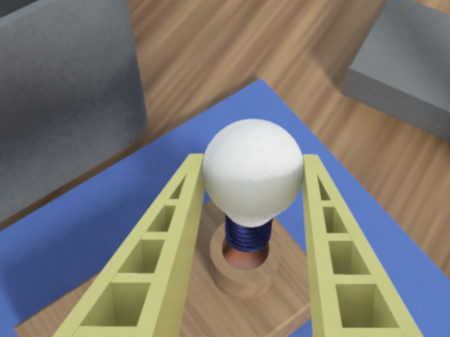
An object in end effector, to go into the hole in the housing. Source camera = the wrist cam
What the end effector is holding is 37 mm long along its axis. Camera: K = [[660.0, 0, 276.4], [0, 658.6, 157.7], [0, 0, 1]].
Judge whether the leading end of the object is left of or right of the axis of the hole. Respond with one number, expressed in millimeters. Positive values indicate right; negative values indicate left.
0

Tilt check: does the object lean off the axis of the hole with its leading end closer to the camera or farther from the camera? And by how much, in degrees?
10° closer

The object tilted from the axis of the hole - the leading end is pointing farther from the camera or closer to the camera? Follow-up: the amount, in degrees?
10° closer

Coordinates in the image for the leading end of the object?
[247, 233]

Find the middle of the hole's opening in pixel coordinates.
[245, 247]

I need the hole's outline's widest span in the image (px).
48

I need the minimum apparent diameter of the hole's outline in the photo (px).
44

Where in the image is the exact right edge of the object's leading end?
[270, 235]

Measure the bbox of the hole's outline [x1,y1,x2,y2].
[221, 226, 269, 270]

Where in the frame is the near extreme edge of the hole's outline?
[243, 270]

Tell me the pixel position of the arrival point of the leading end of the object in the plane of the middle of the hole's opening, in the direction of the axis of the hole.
[246, 247]
